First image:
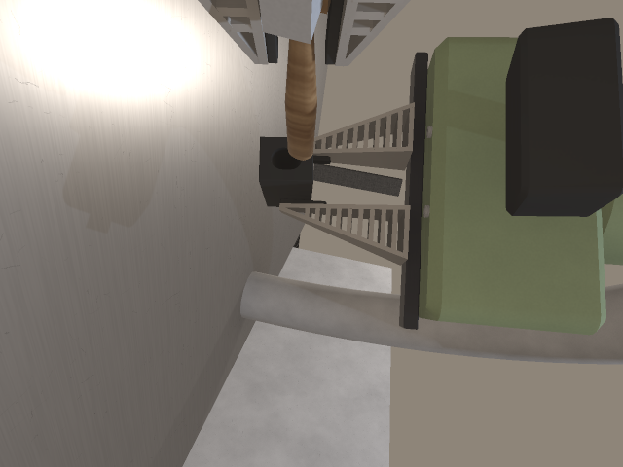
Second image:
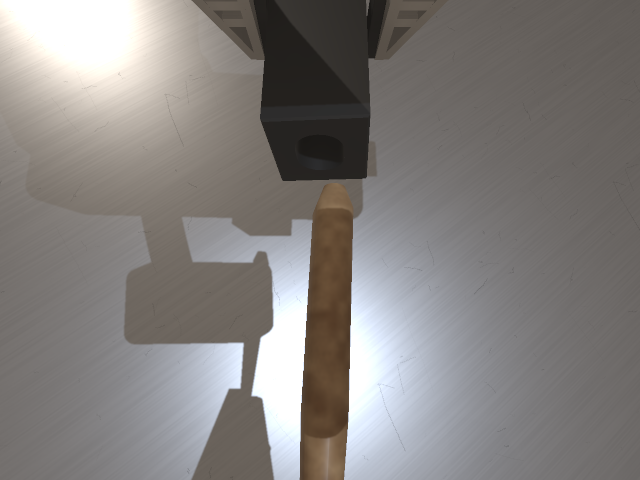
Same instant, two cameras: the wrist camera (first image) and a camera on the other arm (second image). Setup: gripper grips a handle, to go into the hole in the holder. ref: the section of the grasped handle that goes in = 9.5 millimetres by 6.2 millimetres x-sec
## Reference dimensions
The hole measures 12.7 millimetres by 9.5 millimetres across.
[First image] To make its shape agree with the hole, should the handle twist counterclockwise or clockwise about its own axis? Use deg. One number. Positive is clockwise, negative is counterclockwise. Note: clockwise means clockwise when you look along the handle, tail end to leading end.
-15
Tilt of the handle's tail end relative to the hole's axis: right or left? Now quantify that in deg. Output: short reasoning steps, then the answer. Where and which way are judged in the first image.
Leading end at (300, 155)
50 mm back along its center line: (301, 70)
If it were straight, that would be at (300, 77)
The difference has a component of 0.9 px right
At about 4.0 px/mm, that's 0.9 / 4.0 = 0.2 mm
Its tail end leans asin(0.2 / 50) = 0° that way
Answer: 0 degrees
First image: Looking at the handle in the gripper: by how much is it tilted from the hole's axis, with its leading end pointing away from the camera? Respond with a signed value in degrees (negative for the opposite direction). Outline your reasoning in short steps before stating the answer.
Leading end at (300, 155)
50 mm back along its center line: (301, 70)
If it were straight, that would be at (300, 77)
The difference has a component of 6.9 px farther from the camera
At about 3.62 px/mm, that's 6.9 / 3.62 = 1.9 mm
Its tail end leans asin(1.9 / 50) = 2° that way, so its leading end points closer to the camera
Answer: -2
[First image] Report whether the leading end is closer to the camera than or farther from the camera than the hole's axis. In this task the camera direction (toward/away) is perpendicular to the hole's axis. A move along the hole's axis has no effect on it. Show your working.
The first image: leading end at (300, 155), hole at (286, 158)
The second image: leading end at (333, 190), hole at (319, 153)
Let g be the gap along the axis, d the offset away from the first image's camera, and s the offset to the right in the first image
s ≈ 5.6 mm
In the first image it looks 0.9 mm out along the axis: 0.37 g + 0.93 d - 0.04 s = 0.9
In the second image it looks 6.2 mm out along the axis: 0.85 g + 0.08 d - 0.53 s = 6.2
Solving: g = 11.1 mm, d = -3.2 mm
Answer: closer
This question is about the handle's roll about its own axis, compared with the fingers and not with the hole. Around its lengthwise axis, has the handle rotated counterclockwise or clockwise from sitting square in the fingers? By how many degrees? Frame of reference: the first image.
clockwise, 15 degrees
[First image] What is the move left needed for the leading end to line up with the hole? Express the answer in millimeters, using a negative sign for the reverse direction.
5.6
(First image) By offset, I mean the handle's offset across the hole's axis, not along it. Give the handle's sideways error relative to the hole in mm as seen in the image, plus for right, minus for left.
+5.6 mm
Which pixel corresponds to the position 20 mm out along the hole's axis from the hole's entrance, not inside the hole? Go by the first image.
(284, 137)
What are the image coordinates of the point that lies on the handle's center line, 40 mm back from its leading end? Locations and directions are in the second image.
(322, 451)
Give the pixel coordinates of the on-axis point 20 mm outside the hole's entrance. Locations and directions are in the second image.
(318, 250)
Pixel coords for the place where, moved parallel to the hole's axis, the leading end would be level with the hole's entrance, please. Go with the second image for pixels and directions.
(333, 135)
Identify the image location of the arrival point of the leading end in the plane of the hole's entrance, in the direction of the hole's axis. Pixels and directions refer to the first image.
(300, 165)
